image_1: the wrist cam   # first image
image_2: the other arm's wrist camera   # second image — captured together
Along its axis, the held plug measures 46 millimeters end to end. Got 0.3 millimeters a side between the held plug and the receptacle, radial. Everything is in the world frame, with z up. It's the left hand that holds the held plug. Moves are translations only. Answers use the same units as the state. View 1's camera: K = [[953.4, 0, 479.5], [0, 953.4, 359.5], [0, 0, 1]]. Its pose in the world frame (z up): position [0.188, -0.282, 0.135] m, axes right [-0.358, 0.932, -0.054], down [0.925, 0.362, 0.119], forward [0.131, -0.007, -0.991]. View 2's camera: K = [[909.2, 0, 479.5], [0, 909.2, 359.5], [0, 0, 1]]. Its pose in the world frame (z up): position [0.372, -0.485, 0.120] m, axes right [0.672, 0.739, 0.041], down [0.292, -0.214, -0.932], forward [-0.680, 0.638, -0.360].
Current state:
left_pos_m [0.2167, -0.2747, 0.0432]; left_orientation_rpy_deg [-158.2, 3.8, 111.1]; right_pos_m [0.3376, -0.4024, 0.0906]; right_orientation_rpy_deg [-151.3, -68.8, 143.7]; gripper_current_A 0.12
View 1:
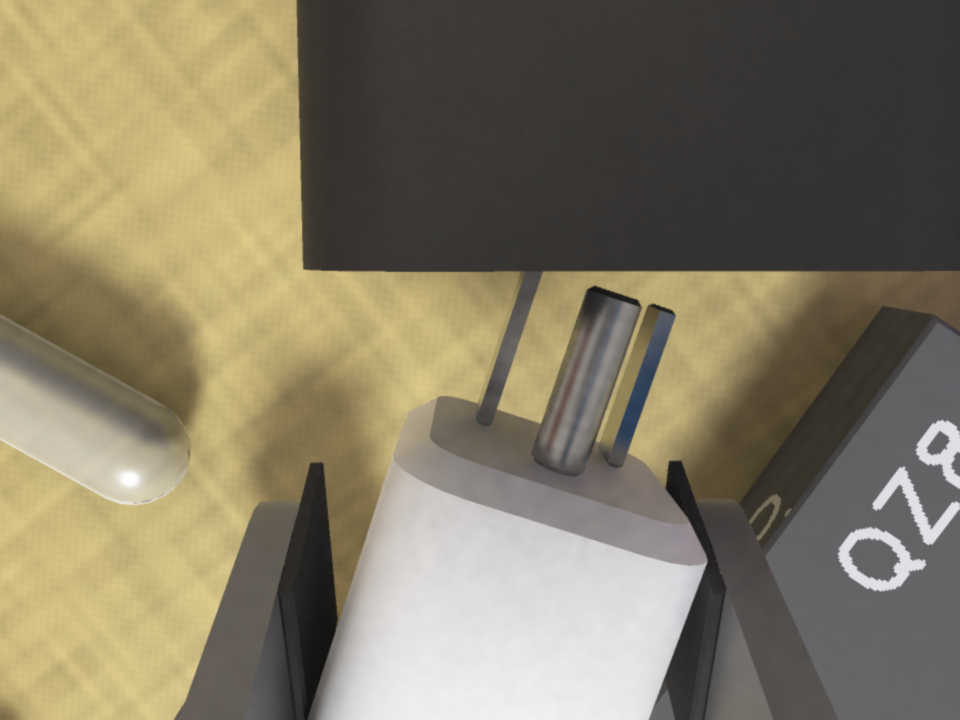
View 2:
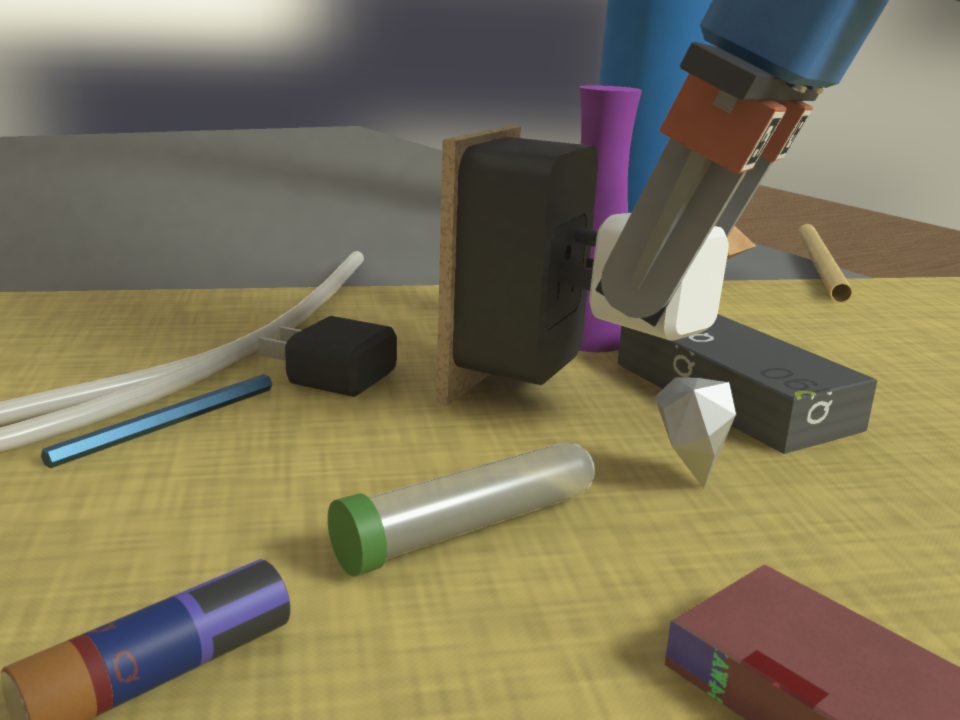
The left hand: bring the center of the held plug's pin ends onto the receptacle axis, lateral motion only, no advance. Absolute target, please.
[0.2168, -0.2750, 0.0373]
